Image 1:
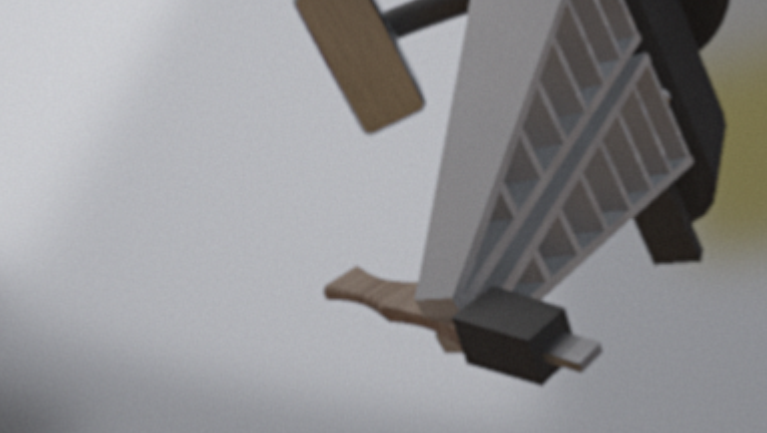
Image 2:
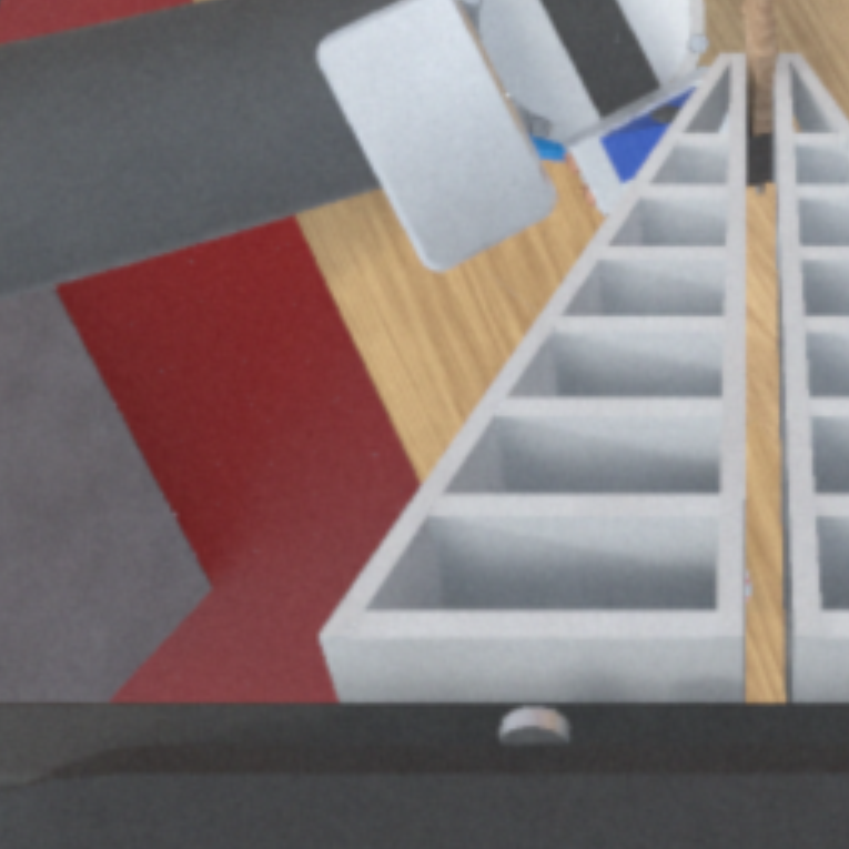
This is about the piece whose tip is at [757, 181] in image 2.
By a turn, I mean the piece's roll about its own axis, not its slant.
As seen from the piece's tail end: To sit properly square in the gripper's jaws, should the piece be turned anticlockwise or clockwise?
clockwise
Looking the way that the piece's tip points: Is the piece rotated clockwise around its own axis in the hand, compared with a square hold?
no
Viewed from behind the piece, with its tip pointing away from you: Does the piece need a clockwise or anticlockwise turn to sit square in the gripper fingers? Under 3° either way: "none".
clockwise
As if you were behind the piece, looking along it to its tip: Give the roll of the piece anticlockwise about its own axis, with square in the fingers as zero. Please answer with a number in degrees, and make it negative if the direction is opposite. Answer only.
12
